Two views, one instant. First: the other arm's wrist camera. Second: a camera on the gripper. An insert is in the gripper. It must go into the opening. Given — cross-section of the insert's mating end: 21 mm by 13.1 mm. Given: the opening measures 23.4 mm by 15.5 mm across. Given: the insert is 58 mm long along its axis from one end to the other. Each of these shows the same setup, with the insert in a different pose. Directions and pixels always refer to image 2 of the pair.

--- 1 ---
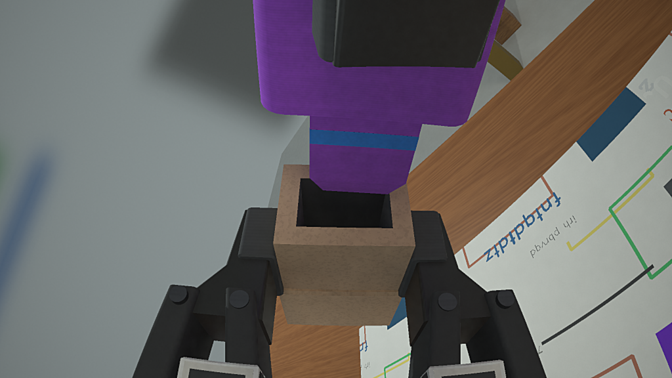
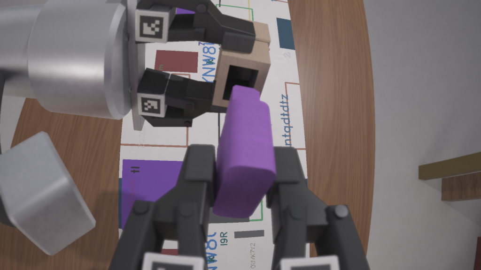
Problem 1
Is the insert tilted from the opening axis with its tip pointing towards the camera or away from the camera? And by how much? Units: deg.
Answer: 2° towards
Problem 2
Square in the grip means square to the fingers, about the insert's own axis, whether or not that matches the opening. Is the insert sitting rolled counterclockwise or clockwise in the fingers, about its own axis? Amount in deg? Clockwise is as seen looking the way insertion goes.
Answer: 11° clockwise
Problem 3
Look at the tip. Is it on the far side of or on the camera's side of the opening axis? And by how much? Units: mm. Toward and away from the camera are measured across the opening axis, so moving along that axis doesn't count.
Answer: 2.6 mm to the far side
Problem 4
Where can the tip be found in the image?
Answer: x=241, y=97

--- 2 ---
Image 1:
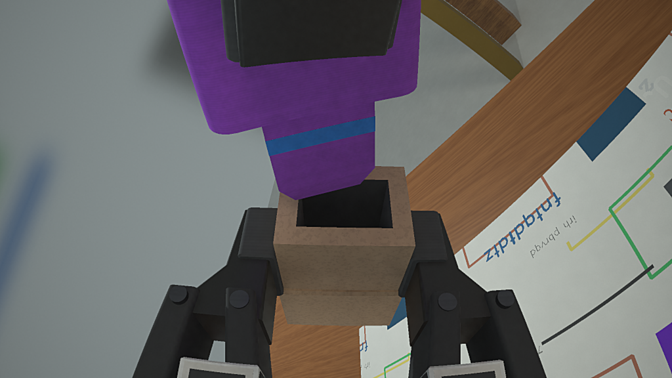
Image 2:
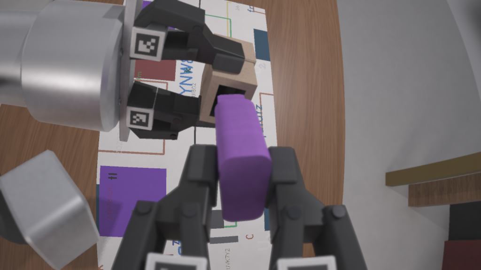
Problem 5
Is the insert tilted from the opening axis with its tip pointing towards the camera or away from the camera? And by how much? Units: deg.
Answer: 4° away
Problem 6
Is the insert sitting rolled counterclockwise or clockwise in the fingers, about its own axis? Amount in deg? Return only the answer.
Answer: 0°
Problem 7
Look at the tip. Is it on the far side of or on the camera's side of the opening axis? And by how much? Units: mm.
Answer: 5.1 mm to the camera's side
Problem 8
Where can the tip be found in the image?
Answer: x=229, y=106

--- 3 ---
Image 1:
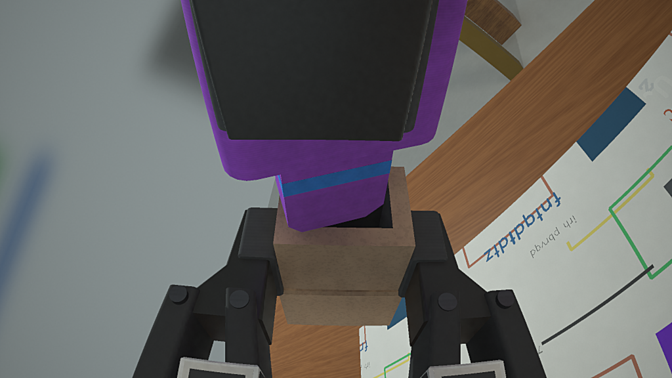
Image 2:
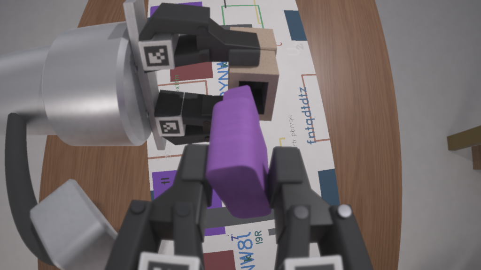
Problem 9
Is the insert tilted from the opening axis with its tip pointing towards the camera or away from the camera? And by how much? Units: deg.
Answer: 0°
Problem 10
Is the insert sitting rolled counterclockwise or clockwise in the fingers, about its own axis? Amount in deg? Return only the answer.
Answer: 17° counterclockwise
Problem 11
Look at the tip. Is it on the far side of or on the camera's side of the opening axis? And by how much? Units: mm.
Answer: 4.4 mm to the camera's side
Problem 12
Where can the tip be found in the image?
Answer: x=242, y=98

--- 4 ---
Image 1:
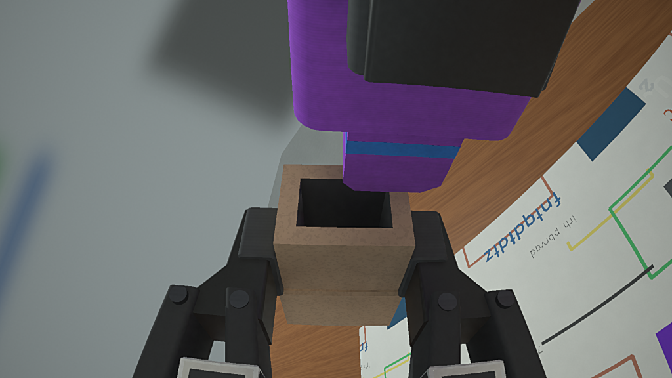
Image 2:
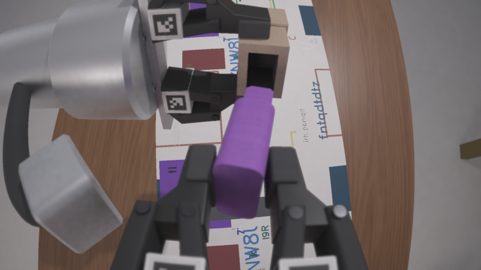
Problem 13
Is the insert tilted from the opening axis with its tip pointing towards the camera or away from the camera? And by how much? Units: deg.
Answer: 1° towards
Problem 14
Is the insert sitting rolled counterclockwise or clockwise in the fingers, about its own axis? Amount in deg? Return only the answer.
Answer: 0°
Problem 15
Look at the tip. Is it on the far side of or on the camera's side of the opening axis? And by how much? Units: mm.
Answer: 9.3 mm to the far side
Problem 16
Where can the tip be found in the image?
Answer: x=260, y=98

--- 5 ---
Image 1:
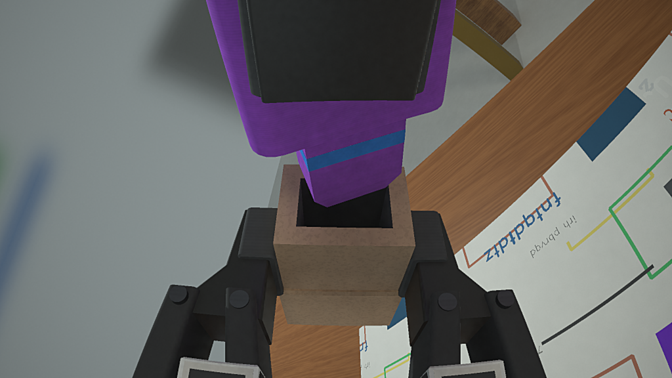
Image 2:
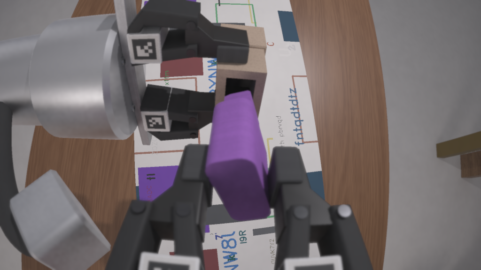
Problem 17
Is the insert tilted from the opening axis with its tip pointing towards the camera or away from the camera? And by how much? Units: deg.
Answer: 5° away
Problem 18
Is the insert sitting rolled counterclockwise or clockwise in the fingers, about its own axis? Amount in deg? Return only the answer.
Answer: 17° counterclockwise
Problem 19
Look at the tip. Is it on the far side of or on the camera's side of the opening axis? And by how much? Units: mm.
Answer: 1.3 mm to the far side
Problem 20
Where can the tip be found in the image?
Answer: x=242, y=103

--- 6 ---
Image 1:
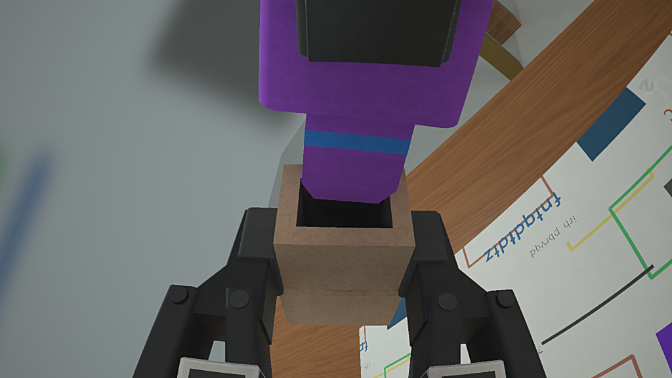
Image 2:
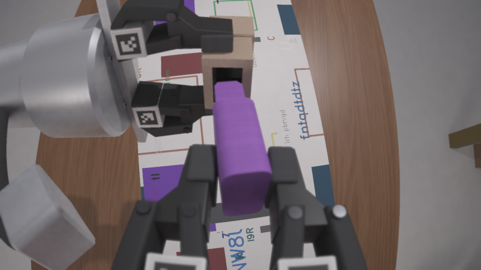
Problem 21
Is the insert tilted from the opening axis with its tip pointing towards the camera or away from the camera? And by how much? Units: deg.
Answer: 5° towards
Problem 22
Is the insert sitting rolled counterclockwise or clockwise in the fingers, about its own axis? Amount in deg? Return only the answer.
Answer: 0°
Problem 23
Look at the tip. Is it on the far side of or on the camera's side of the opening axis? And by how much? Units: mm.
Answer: 0.1 mm to the far side
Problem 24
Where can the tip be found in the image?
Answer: x=226, y=92
